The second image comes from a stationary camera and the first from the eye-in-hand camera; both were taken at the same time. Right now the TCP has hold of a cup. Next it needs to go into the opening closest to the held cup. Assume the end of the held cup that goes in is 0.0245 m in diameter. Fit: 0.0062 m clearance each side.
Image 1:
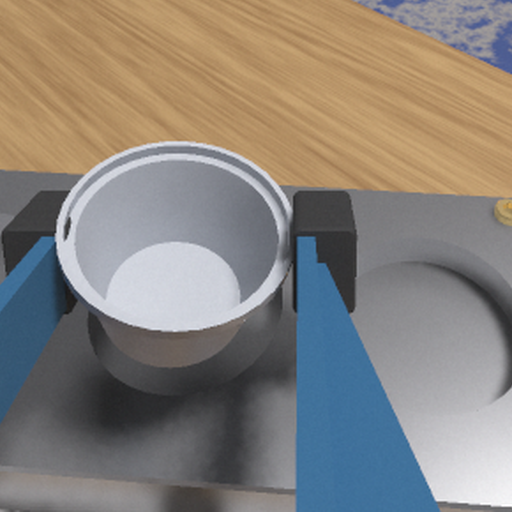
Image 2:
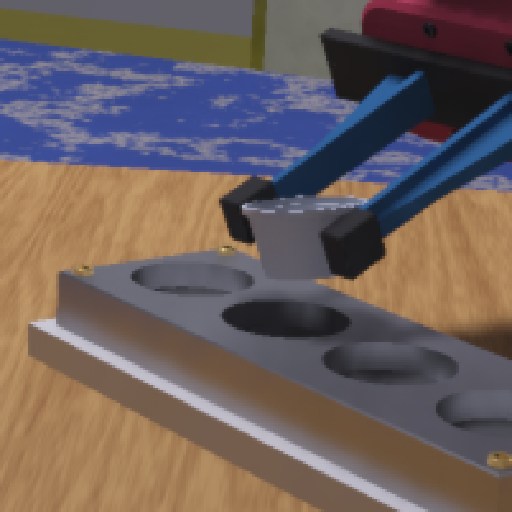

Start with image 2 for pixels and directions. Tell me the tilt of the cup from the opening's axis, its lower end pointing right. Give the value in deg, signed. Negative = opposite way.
6.3
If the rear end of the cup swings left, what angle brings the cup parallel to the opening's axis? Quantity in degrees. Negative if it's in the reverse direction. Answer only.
-6.3
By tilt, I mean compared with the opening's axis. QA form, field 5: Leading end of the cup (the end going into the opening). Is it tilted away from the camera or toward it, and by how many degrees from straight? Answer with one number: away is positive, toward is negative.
-7.1°
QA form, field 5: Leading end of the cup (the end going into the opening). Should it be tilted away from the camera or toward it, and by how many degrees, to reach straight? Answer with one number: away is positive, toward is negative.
7.1°
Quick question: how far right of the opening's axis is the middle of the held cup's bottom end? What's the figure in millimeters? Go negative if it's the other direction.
6
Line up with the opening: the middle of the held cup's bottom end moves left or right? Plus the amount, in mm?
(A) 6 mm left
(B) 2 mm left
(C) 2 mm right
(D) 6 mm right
A
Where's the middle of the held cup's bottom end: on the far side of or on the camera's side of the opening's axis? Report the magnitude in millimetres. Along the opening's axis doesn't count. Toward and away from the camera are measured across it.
Far side, 5 mm
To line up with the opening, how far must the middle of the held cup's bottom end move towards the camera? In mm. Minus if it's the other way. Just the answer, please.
5
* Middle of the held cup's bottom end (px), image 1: (174, 299)
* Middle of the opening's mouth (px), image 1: (186, 300)
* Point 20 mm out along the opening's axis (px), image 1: (174, 233)
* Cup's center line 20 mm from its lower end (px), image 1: (180, 224)
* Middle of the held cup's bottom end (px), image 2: (308, 273)
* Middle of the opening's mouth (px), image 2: (285, 318)
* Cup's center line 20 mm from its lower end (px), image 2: (304, 204)
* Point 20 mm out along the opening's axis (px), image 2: (289, 250)
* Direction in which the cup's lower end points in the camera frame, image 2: [0.05, 0.99, 0.11]
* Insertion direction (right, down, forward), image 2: [-0.07, 0.97, 0.23]
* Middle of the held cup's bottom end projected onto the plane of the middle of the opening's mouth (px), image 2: (305, 314)
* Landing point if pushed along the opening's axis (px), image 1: (182, 337)
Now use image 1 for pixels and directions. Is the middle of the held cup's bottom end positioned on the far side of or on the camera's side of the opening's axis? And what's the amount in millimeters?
Camera's side, 7 mm
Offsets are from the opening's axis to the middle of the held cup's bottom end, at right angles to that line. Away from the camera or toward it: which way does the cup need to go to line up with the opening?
away
